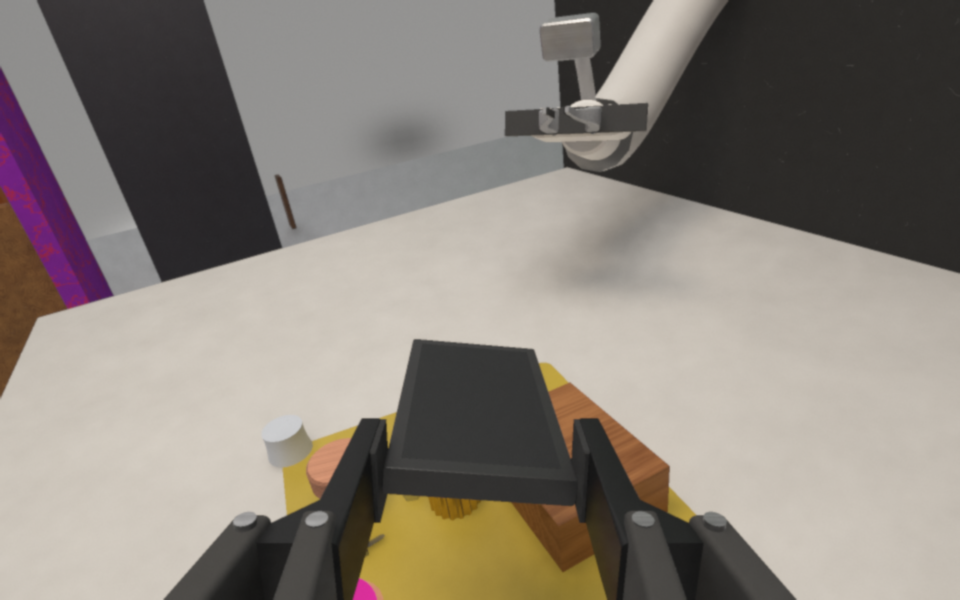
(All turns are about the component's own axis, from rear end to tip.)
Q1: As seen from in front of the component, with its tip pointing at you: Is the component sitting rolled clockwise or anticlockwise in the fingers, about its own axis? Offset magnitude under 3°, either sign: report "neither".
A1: anticlockwise

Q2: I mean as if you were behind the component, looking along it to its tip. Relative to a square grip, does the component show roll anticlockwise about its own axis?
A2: no
